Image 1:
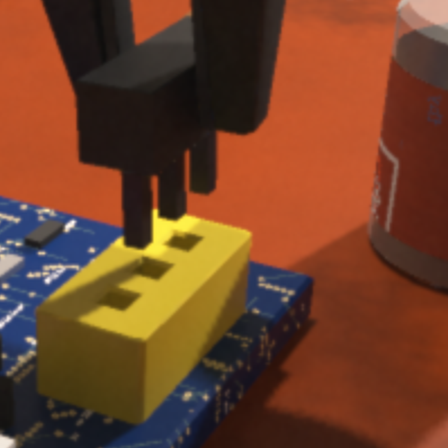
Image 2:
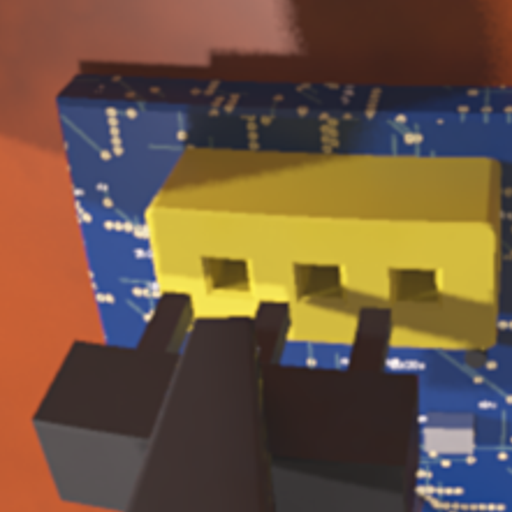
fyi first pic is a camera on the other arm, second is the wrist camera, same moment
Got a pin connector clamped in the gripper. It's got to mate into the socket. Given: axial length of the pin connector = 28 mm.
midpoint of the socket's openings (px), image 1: x=149, y=267
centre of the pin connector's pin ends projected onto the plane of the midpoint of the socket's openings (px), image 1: x=170, y=262
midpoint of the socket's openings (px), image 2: x=320, y=284
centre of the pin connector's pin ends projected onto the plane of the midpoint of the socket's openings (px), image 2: x=290, y=269
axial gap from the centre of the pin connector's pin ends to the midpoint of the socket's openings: 9 mm
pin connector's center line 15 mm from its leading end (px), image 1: x=171, y=131
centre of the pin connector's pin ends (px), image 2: x=275, y=311

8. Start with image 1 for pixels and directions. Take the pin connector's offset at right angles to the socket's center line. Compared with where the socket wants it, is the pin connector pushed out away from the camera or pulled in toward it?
Pushed out

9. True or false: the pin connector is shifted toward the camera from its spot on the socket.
False

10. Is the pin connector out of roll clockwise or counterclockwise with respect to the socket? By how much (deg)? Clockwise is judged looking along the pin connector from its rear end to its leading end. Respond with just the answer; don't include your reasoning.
clockwise, 1 deg

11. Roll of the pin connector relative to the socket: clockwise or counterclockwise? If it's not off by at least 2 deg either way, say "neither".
neither
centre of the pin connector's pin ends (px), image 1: x=172, y=216
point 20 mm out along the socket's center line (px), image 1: x=152, y=158

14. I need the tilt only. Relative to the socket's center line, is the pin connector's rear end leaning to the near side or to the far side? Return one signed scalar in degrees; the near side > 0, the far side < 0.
-1

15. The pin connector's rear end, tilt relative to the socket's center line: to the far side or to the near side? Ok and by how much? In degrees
far side, 1 deg
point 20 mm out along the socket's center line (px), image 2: x=288, y=389
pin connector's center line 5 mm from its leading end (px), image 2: x=266, y=339

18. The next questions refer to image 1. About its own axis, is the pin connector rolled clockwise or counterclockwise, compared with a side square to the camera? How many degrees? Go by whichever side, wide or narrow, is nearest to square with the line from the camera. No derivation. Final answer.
clockwise, 27 deg
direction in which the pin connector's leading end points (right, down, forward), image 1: [0.01, 0.84, 0.54]

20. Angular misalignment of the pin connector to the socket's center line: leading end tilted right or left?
right

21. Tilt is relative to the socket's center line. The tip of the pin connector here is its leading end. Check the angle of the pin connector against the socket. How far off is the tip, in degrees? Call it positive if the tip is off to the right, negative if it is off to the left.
+3°
